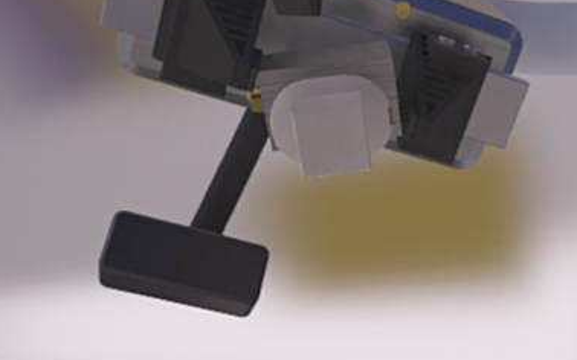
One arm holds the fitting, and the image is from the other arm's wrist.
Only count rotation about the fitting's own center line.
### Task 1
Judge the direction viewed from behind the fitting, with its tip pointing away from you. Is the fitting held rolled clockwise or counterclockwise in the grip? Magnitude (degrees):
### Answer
25 degrees clockwise
